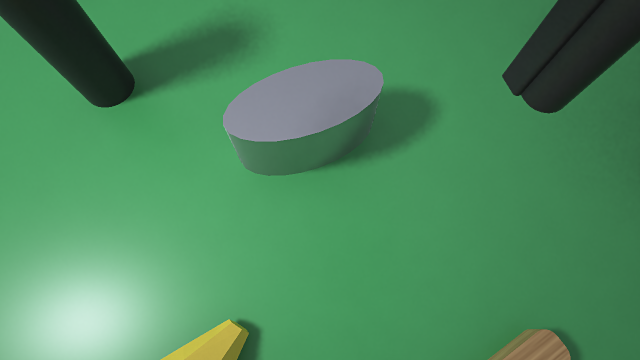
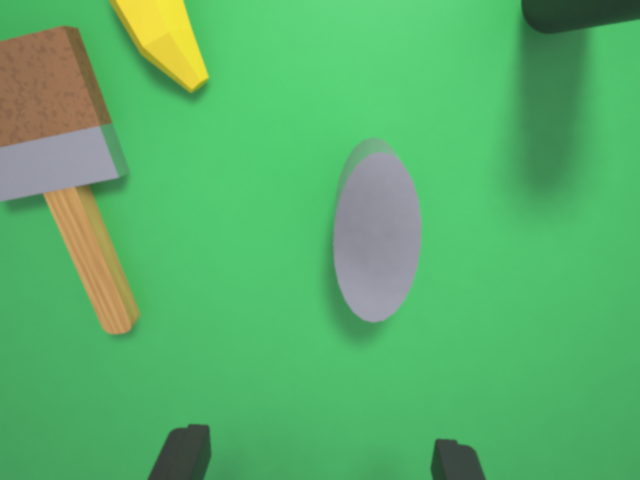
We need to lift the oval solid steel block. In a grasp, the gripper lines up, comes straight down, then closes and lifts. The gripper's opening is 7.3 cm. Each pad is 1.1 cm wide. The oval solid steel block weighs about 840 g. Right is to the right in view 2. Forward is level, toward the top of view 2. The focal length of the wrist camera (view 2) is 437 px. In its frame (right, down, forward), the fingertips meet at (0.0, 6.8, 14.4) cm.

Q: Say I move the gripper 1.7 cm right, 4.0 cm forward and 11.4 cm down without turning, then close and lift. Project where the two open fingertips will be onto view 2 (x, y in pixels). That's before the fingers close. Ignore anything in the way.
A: (293, 218) and (429, 224)

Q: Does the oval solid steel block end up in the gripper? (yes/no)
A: yes
